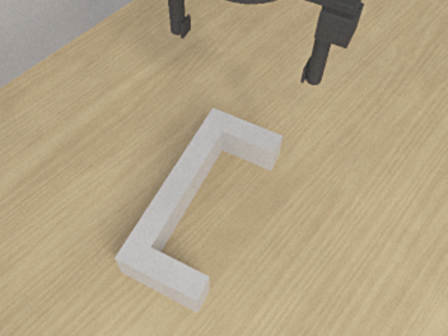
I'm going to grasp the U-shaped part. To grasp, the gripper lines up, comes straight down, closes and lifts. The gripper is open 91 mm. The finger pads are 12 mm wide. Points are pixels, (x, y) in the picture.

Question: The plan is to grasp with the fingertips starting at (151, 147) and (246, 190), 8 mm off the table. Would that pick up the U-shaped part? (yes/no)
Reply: yes
